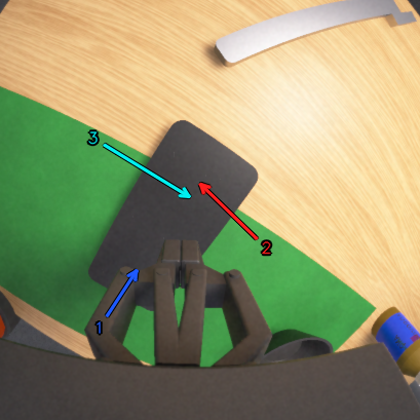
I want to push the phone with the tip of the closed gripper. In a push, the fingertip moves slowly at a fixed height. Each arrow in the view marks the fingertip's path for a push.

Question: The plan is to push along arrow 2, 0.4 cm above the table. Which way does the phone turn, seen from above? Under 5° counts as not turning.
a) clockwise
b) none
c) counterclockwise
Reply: c
